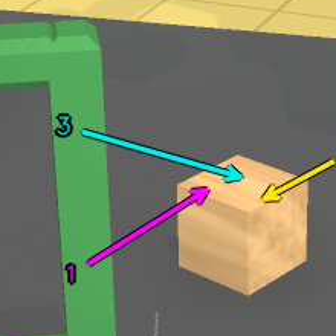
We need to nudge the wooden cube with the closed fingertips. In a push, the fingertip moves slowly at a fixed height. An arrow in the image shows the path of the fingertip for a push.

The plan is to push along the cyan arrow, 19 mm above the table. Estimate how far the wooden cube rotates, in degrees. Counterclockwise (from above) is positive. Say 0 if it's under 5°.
-21

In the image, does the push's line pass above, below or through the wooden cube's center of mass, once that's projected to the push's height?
Above it

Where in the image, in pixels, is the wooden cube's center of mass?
(242, 223)
